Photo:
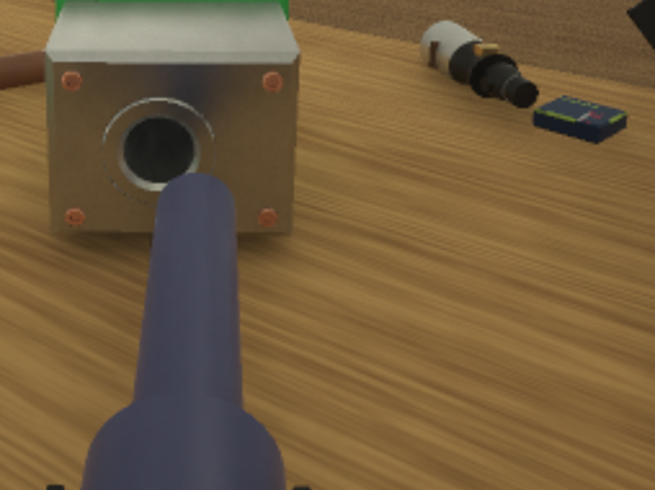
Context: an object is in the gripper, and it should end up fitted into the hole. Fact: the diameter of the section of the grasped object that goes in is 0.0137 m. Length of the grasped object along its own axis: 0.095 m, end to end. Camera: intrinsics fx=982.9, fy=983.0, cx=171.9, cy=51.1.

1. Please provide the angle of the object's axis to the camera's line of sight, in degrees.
26.5
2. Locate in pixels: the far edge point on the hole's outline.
(159, 185)
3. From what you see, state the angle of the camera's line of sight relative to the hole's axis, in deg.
23.0
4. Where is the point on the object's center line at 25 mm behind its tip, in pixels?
(193, 277)
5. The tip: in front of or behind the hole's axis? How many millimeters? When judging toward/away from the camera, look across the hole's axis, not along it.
1 mm in front
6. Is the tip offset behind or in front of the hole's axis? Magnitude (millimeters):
1 mm in front
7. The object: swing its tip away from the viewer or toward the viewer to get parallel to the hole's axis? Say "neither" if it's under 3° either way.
neither
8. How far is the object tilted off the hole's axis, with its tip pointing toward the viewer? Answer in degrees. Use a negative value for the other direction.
0.6
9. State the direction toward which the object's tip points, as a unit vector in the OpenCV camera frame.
[0.04, -0.30, 0.95]
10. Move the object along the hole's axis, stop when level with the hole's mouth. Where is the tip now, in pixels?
(193, 149)
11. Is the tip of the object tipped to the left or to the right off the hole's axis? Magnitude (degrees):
2.5° right
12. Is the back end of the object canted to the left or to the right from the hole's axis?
Left
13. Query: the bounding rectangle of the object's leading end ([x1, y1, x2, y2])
[169, 178, 223, 227]
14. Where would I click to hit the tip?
(196, 203)
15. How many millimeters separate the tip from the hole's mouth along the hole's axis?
24 mm
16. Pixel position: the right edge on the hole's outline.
(194, 152)
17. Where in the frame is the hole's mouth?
(158, 153)
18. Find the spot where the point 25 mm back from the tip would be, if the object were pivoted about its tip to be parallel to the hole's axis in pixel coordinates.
(200, 276)
